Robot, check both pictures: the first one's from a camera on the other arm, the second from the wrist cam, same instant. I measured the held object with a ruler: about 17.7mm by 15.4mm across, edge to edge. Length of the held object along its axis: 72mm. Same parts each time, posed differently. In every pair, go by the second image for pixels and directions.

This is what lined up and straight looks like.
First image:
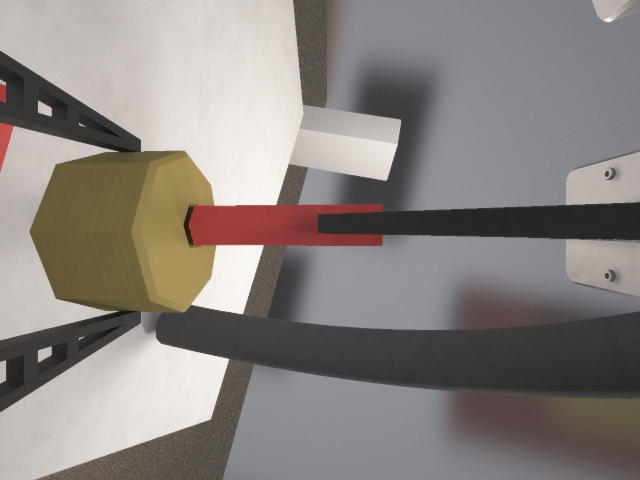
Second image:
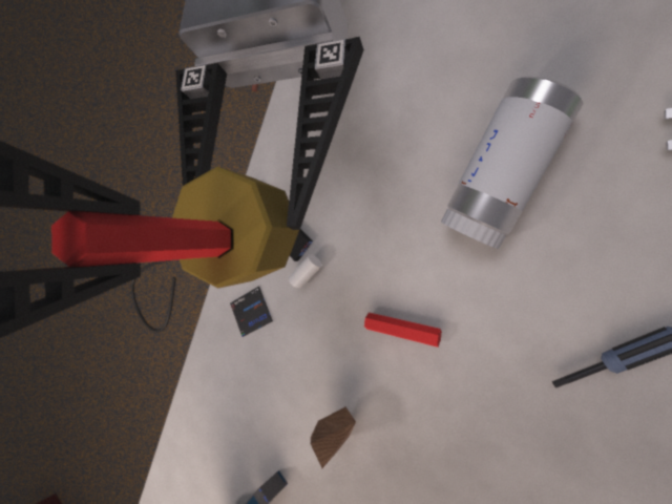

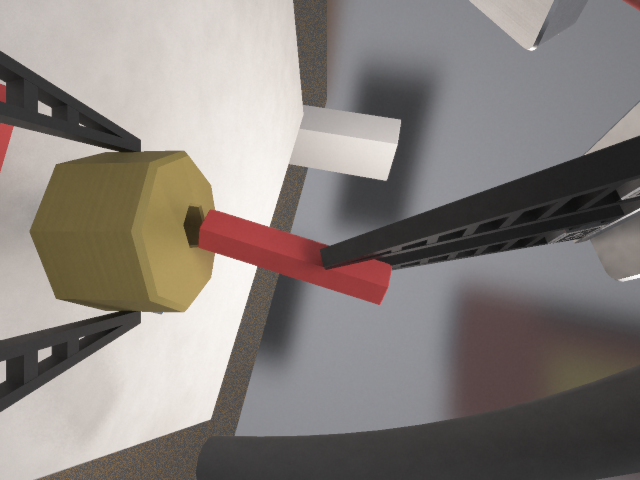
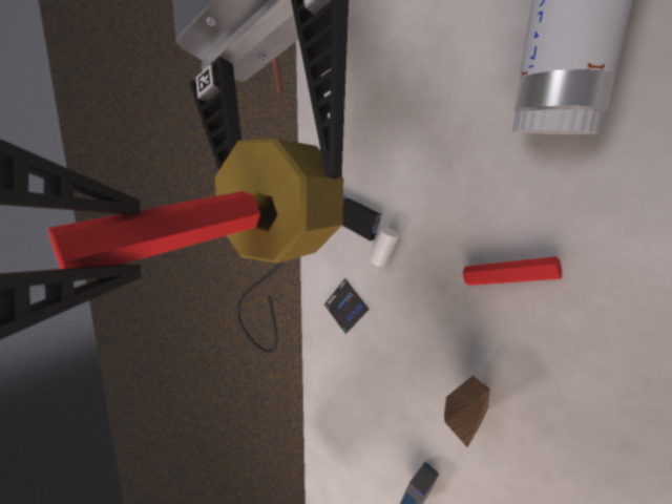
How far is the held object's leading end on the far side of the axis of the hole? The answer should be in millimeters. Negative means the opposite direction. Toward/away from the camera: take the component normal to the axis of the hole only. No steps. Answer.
1.6
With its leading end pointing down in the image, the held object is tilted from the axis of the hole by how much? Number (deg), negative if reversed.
-8
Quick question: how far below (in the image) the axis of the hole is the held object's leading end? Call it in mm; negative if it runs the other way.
-1.5
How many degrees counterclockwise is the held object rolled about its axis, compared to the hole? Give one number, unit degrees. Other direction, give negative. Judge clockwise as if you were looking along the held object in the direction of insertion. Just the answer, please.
-1
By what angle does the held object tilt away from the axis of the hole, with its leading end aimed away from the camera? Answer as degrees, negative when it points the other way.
-16
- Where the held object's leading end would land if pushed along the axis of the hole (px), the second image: (258, 208)
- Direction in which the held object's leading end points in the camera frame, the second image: [0.71, -0.26, 0.65]
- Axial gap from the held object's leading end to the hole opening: 5.9 mm

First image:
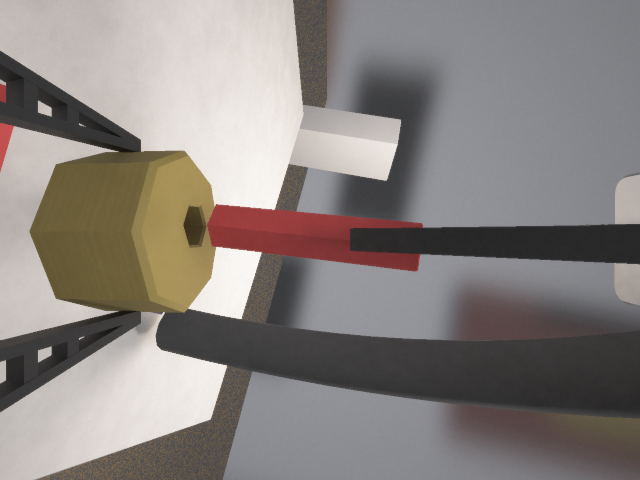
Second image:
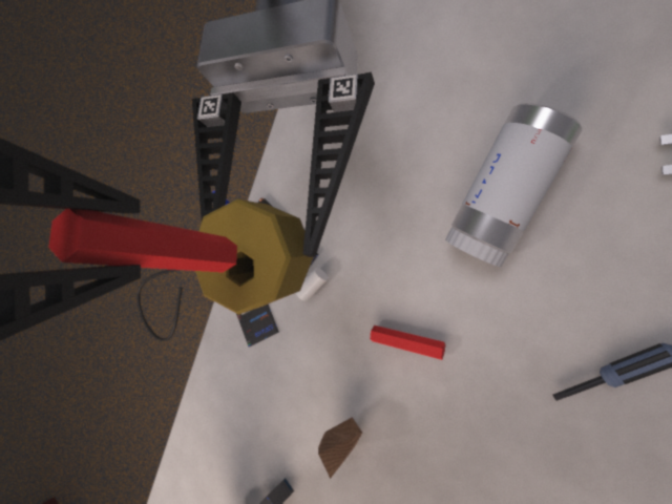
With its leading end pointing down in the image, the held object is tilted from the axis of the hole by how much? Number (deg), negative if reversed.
8
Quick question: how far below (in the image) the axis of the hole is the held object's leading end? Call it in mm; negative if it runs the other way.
-7.6
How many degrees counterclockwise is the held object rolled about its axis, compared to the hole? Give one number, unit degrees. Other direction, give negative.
0
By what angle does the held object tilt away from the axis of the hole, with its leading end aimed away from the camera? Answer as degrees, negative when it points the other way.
-5
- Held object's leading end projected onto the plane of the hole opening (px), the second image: (239, 253)
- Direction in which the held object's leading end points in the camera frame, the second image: [0.40, 0.12, 0.91]
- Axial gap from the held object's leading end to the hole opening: 12.9 mm

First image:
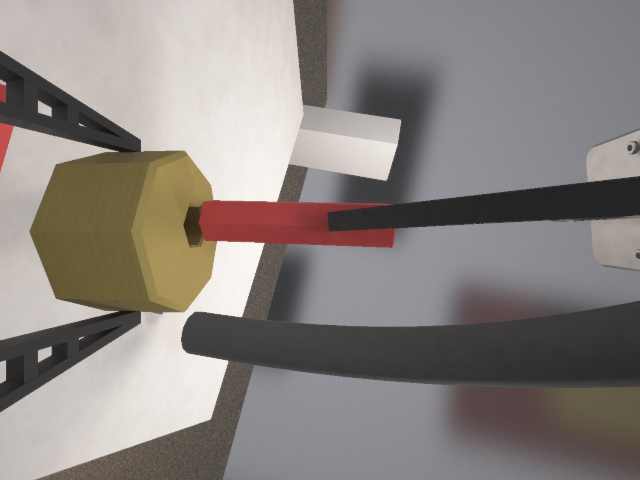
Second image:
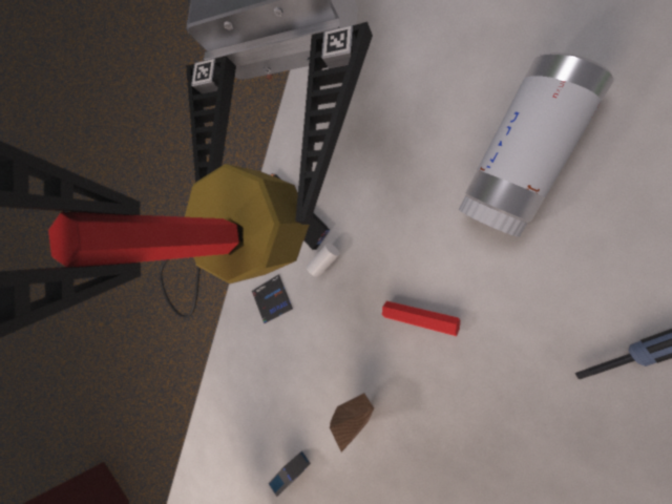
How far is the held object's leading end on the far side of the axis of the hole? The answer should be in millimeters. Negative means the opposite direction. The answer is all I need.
-2.2
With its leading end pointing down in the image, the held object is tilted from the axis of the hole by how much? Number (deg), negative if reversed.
2
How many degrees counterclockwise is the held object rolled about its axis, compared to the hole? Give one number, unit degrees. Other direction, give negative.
8
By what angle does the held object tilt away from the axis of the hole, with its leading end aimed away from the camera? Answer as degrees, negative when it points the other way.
-2
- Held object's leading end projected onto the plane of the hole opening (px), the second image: (233, 235)
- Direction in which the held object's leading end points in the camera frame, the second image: [0.41, -0.03, 0.91]
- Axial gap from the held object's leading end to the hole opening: 5.4 mm

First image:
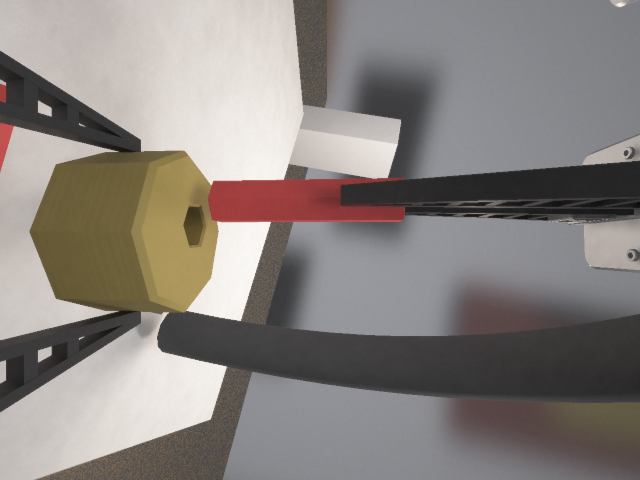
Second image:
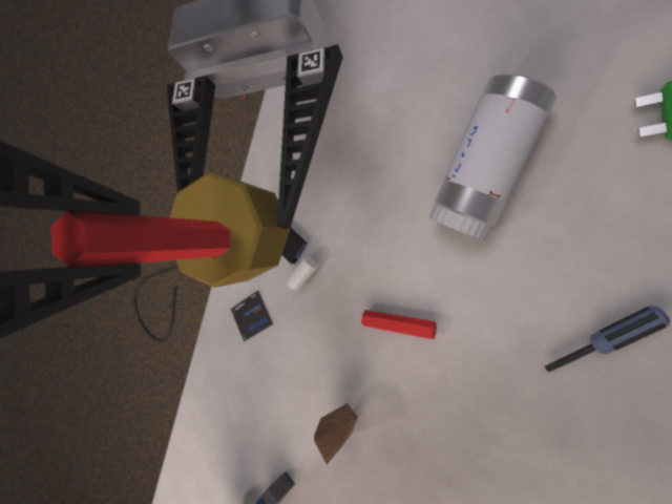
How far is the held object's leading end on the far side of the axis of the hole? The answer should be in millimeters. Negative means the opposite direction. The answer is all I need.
-9.3
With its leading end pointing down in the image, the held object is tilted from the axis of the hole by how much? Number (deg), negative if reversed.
0
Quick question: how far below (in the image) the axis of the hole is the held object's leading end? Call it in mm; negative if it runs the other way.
-0.8
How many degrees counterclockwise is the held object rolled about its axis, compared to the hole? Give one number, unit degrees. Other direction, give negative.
-3
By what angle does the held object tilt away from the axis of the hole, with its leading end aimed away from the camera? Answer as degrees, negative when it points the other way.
0
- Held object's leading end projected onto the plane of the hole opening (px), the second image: (228, 238)
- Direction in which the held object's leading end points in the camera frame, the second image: [0.31, -0.01, 0.95]
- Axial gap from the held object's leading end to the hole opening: 8.8 mm
